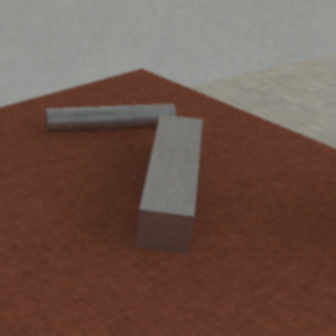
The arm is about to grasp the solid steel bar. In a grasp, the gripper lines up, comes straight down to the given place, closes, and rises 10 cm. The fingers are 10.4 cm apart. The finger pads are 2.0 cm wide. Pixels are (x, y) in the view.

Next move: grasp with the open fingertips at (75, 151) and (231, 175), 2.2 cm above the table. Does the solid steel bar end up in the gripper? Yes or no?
Yes
